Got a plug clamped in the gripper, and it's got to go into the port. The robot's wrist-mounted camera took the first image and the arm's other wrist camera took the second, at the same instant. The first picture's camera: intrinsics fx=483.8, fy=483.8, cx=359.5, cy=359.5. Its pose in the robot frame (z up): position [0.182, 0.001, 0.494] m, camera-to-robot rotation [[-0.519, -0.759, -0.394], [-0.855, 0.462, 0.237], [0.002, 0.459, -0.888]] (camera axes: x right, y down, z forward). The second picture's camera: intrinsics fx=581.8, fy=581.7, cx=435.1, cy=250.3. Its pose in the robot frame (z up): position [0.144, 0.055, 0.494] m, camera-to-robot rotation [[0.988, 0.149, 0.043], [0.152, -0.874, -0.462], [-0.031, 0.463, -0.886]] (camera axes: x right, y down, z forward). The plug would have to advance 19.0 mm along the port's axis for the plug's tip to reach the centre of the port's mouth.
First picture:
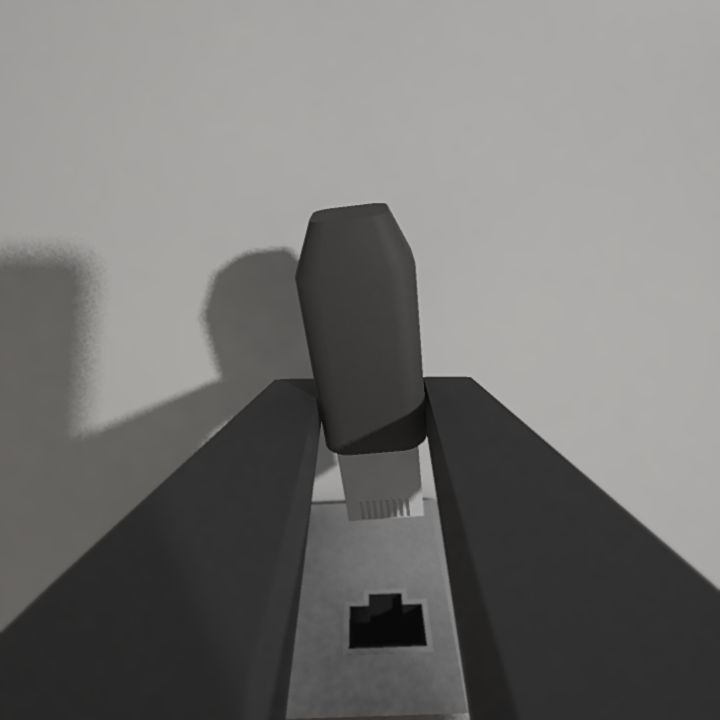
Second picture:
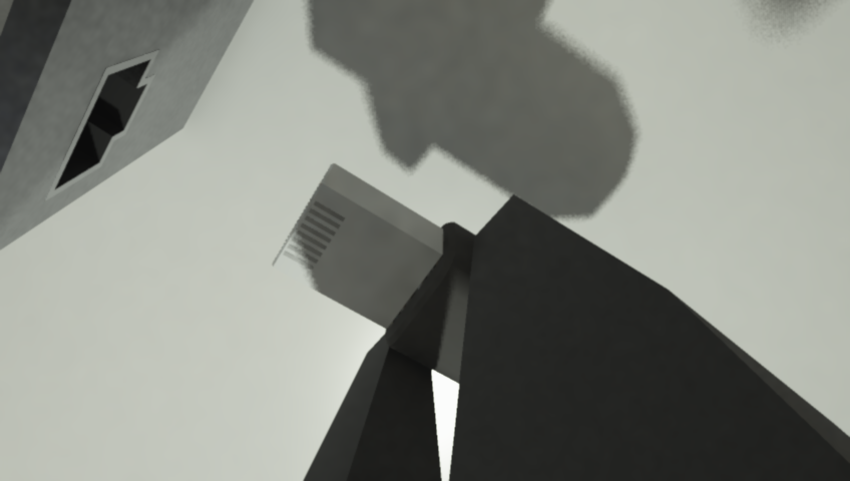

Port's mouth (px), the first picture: (386, 625)
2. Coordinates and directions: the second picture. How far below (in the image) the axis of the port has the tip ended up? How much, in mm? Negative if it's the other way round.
-3
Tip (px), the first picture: (385, 504)
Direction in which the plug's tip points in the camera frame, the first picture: [0.12, 0.88, 0.46]
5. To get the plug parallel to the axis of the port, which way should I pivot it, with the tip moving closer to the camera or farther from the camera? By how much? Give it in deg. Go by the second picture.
Closer, 2°
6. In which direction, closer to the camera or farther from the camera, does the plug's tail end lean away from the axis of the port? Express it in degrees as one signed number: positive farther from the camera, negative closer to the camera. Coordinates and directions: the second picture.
-2
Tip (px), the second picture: (301, 213)
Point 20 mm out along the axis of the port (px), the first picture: (382, 538)
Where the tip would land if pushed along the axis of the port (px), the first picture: (388, 584)
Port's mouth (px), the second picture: (103, 123)
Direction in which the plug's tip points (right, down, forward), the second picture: [-0.84, -0.50, -0.23]
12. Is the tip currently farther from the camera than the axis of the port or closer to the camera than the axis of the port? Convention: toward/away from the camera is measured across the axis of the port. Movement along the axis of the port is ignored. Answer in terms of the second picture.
Farther
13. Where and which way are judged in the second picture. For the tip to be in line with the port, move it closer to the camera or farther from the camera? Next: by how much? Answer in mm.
Closer, 7 mm
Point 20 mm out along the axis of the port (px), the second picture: (295, 245)
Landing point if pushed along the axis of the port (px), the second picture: (141, 108)
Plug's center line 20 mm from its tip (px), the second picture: (452, 300)
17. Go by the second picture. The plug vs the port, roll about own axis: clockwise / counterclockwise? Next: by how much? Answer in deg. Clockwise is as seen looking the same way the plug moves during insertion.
Clockwise, 1°
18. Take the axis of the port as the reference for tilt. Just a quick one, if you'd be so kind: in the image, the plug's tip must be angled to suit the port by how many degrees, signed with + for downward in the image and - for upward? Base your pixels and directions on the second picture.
-3°
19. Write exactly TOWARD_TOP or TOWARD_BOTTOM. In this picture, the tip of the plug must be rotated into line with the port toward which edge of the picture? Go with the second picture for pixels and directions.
TOWARD_TOP
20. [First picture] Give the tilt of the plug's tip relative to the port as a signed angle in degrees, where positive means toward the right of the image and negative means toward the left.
+4°
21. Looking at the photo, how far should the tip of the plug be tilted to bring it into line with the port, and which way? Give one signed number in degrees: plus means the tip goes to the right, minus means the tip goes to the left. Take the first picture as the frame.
-4°
